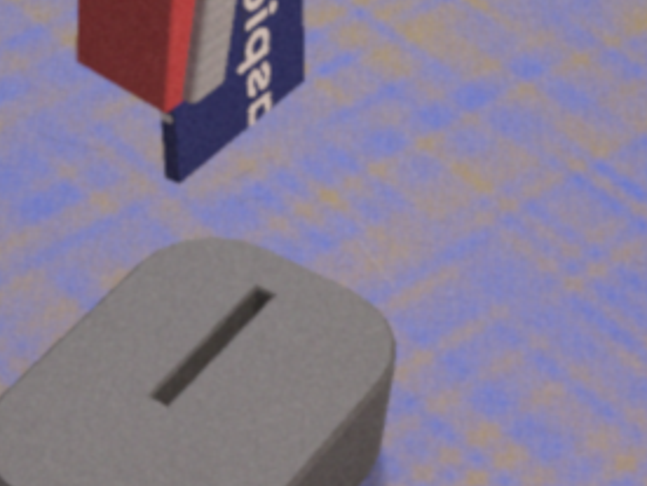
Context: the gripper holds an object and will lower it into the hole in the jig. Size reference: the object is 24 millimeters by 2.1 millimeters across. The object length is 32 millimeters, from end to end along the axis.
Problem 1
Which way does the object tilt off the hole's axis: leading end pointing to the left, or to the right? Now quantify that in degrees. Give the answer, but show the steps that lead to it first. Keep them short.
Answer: Leading end at [236, 129]
10 mm back along its center line: [233, 55]
If it were straight, that would be at [243, 59]
The difference has a component of 10.0 px to the left
At about 9.05 px/mm, that's 10.0 / 9.05 = 1.1 mm
Its upper end leans asin(1.1 / 10) = 6° that way, so its leading end points to the right
Final answer: Right, 6 degrees
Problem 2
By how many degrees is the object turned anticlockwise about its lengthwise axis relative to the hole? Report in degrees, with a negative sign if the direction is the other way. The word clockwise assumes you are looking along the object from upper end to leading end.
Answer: -4
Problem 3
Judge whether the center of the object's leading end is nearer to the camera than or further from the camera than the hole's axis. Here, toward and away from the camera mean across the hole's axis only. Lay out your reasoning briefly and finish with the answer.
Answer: Leading end at [236, 129], hole at [213, 344]
Gap along the axis ≈ 38.3 mm
Pushed straight in, it lands at [215, 364]
Its miss has a component of 20.6 px nearer to the camera
Scale that way ≈ 5.61 px/mm
Offset = 20.6 / 5.61 = 3.7 mm
Final answer: Nearer
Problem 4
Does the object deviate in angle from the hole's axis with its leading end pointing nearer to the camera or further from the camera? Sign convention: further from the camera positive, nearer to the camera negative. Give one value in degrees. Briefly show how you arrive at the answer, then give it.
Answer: If it were straight, the object would be seen about 51° from end-on
It's seen about 55° from end-on
Its upper end leans 55 - 51 = 4° further from the camera, so its leading end points nearer to the camera
Final answer: -4
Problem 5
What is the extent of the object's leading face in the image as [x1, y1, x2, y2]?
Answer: [164, 76, 305, 185]
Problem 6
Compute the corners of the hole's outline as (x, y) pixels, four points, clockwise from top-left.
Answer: [256, 287], [272, 295], [167, 404], [151, 395]
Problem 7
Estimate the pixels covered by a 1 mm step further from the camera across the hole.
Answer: 5.6
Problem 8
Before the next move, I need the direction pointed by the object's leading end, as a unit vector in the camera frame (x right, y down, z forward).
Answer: [0.08, 0.76, 0.64]
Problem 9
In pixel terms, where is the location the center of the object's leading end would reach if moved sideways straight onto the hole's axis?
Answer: [234, 109]
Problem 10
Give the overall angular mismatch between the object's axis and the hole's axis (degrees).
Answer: 7 degrees
